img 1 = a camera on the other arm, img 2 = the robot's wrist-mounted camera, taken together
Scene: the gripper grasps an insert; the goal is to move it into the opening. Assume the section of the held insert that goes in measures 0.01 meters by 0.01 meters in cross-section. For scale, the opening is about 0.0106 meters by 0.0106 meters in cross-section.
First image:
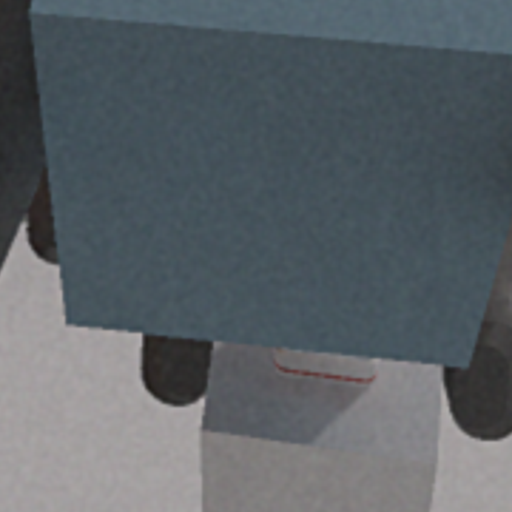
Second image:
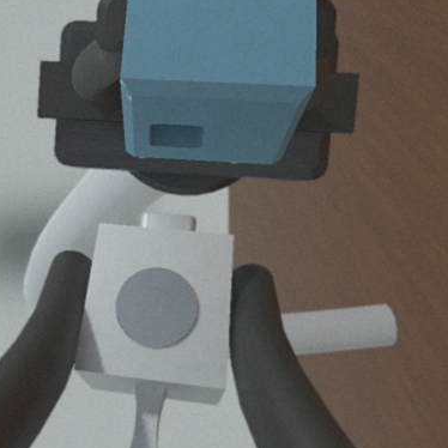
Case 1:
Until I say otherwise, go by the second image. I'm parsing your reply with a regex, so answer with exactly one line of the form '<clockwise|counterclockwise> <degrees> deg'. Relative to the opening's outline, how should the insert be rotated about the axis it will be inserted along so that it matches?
clockwise 3 deg

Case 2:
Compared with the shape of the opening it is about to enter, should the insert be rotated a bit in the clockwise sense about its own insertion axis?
Yes

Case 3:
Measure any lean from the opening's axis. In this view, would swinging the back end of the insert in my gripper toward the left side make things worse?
Yes

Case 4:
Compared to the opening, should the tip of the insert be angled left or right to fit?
Left.

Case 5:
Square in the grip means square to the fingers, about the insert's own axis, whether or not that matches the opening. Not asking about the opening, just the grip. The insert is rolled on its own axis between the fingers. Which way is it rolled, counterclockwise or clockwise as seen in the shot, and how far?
Counterclockwise, 3°

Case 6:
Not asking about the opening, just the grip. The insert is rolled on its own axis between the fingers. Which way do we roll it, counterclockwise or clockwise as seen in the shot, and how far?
Clockwise, 3°

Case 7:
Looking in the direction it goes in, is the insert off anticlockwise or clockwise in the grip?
anticlockwise

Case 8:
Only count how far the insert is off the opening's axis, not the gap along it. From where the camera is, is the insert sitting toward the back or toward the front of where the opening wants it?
front

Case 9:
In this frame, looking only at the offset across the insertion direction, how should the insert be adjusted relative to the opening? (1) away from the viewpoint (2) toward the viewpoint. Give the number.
1

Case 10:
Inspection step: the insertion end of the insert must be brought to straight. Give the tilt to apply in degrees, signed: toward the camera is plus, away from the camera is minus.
3°

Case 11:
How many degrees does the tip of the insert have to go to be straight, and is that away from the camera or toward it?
3°, toward the camera
